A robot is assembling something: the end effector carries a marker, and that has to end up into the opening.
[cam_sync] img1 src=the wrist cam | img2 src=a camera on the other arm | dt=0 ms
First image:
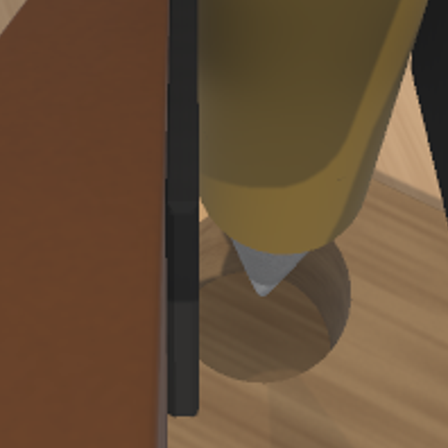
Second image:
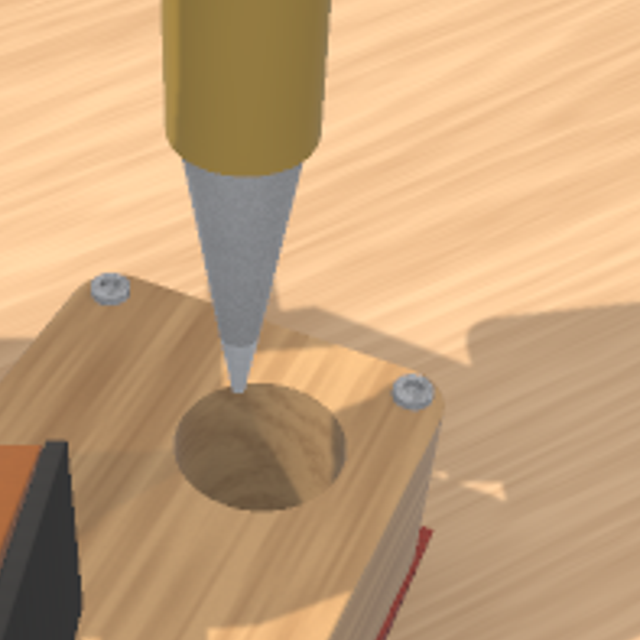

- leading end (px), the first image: (262, 289)
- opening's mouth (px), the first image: (259, 289)
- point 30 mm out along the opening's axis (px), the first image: (269, 215)
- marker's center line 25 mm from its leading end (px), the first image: (272, 225)
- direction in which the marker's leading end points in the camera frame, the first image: [0.00, 0.48, 0.88]
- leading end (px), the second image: (238, 388)
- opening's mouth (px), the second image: (260, 444)
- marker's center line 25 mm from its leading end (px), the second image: (241, 247)
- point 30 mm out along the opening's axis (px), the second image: (267, 287)
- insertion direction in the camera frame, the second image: [-0.05, 0.62, 0.78]
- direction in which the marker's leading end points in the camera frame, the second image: [-0.04, 0.62, 0.78]
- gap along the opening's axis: 1.15 cm
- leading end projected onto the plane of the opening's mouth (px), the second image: (237, 444)
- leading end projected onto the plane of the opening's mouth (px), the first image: (259, 314)
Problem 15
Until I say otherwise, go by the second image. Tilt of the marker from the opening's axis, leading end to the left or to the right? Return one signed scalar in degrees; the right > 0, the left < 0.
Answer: 0
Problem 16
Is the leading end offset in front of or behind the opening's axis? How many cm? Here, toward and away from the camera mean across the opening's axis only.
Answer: 0.02 cm in front
